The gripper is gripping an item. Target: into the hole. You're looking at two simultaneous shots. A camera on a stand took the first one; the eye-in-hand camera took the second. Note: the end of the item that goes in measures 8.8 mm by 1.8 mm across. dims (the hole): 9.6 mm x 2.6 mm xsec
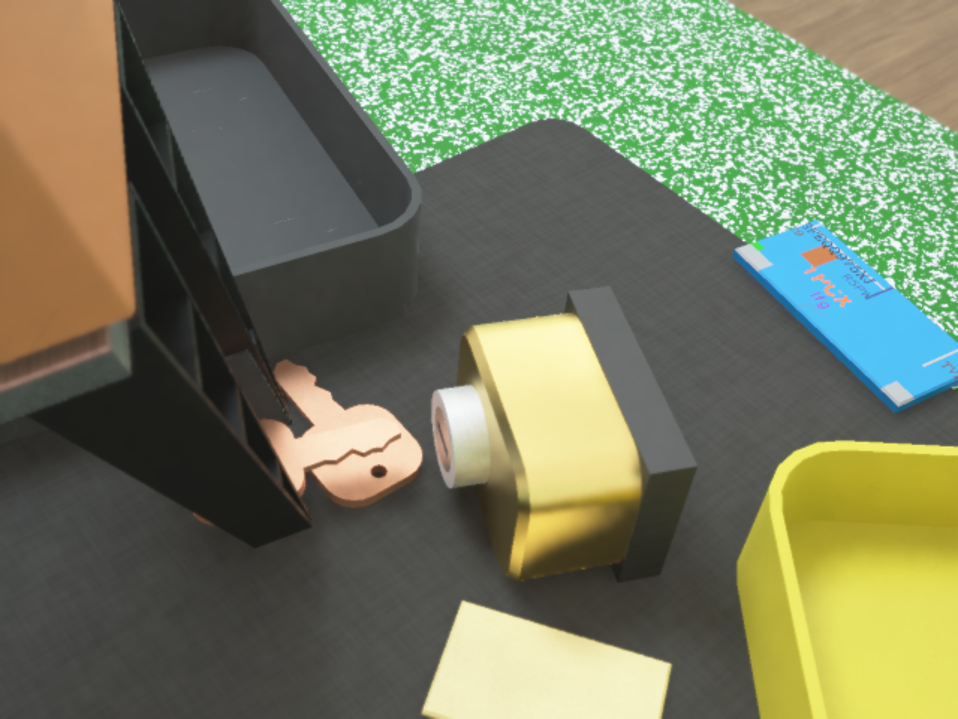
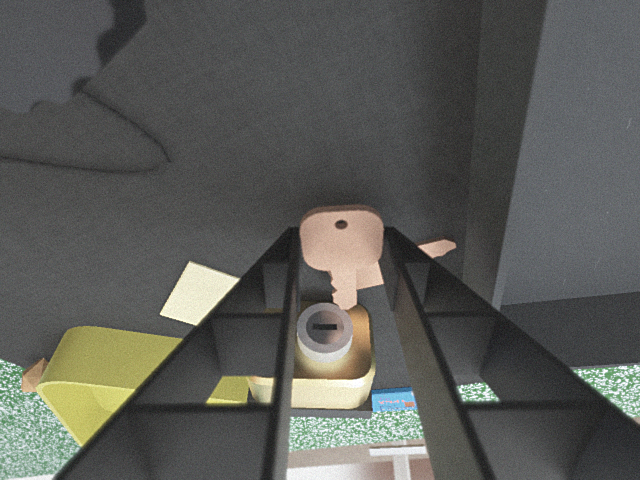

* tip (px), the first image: (399, 430)
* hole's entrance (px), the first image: (442, 439)
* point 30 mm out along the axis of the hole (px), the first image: (307, 460)
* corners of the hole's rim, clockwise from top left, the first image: (438, 419), (448, 452), (447, 459), (437, 426)
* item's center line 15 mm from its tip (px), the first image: (335, 447)
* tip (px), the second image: (344, 307)
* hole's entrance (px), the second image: (324, 326)
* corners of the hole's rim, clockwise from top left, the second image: (312, 323), (337, 324), (337, 330), (312, 329)
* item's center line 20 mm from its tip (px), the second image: (343, 272)
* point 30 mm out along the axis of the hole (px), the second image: (326, 281)
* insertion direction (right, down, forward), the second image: [0.00, 0.68, 0.74]
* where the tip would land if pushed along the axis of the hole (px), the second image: (343, 318)
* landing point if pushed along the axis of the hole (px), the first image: (434, 425)
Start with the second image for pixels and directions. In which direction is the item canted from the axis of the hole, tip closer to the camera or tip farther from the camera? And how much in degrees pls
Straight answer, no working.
3° closer
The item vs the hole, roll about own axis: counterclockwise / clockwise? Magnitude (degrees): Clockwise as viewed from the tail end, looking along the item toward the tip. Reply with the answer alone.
2° counterclockwise
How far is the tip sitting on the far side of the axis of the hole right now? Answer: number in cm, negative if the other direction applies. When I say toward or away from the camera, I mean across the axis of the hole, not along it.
+0.42
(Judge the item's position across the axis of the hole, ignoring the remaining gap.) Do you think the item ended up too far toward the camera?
No
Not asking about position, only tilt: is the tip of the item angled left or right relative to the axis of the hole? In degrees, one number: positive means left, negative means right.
-4
